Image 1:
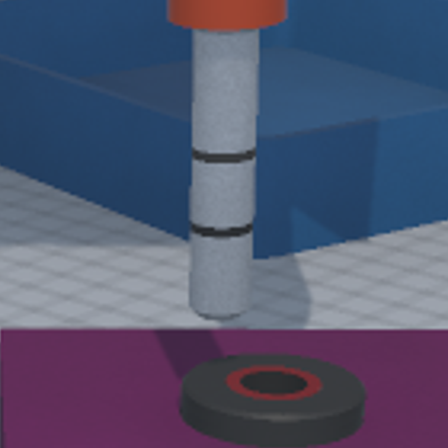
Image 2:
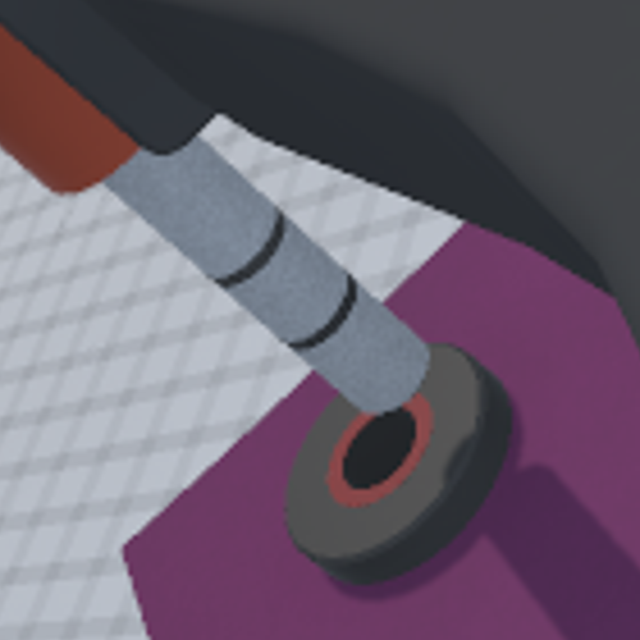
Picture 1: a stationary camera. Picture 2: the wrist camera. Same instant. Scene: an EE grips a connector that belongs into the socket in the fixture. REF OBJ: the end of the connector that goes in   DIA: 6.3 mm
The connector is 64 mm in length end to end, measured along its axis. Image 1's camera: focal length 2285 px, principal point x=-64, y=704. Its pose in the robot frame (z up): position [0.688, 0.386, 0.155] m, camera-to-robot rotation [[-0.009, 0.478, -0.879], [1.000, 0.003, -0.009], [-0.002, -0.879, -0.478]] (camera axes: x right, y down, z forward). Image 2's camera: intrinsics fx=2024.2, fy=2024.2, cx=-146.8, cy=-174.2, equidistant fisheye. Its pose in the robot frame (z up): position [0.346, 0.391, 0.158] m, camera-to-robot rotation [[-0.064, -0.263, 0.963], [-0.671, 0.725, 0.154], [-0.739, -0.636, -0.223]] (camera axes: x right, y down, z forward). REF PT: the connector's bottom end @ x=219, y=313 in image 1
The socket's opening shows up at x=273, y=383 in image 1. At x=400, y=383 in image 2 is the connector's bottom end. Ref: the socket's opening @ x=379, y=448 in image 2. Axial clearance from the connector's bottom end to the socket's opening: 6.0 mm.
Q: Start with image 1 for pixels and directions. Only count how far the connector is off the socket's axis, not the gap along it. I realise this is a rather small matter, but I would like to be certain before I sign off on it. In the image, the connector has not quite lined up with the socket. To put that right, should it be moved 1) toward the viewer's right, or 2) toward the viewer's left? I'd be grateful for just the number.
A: 1

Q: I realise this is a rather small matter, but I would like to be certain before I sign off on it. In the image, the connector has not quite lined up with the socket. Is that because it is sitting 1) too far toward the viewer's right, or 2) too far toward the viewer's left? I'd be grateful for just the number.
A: 2

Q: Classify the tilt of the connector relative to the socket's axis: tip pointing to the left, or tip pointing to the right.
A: right

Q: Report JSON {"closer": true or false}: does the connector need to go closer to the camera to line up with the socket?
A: {"closer": true}

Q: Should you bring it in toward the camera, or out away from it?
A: In toward the camera

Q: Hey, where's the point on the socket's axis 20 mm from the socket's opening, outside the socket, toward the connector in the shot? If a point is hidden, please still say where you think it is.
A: x=287, y=192

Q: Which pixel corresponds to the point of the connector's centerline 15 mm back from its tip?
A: x=223, y=170

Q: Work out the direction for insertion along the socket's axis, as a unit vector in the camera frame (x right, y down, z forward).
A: [0.00, 0.88, 0.48]

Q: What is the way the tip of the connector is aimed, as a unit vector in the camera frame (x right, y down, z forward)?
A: [0.03, 0.88, 0.47]

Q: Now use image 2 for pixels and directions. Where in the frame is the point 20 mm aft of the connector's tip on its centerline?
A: x=213, y=216

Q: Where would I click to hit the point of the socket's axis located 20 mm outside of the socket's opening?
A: x=195, y=300

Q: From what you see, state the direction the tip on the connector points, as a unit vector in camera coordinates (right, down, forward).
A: [0.72, 0.66, 0.24]

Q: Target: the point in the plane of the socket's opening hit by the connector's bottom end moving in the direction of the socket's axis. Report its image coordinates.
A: x=452, y=426

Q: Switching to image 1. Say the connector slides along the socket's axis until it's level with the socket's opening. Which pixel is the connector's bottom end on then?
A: x=216, y=368
